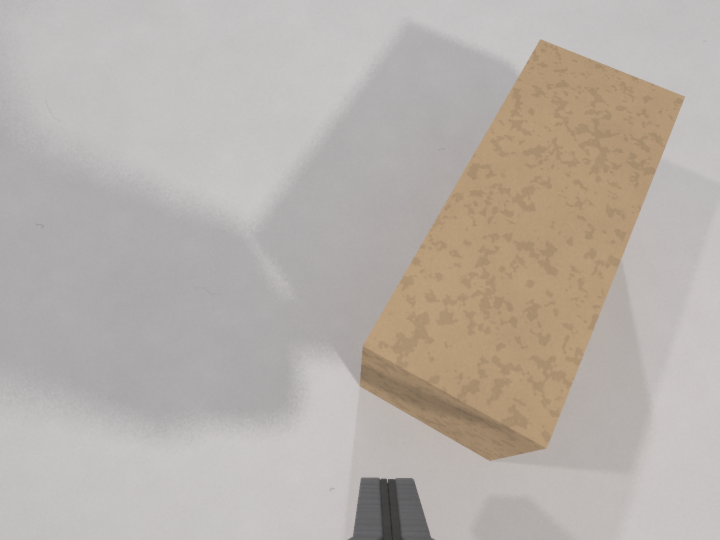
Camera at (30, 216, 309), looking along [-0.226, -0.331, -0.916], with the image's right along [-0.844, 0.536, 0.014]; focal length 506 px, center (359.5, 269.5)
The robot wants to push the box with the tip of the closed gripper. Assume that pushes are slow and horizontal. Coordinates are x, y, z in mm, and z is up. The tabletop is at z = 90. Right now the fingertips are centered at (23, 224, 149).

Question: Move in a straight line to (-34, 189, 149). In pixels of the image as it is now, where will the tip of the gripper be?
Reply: (469, 307)

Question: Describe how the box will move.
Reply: It slides along with almost no turn.

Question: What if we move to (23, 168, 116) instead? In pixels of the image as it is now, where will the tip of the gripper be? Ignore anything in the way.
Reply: (301, 367)

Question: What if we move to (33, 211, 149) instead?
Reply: (331, 482)

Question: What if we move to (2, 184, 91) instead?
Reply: (368, 385)

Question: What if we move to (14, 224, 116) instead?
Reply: (401, 486)
